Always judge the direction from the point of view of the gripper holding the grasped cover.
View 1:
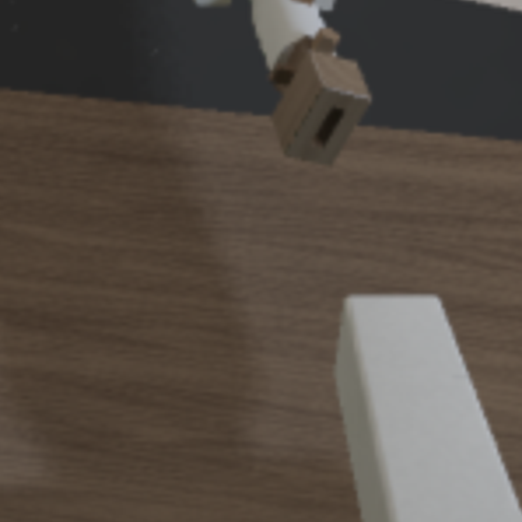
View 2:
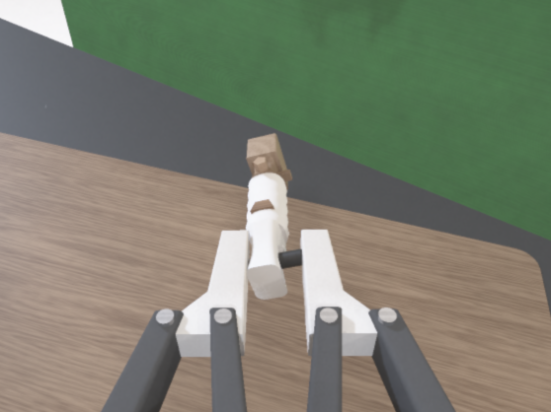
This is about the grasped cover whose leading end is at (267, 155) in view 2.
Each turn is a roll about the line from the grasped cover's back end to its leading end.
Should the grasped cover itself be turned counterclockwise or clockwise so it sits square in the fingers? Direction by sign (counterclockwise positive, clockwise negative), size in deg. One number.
-14
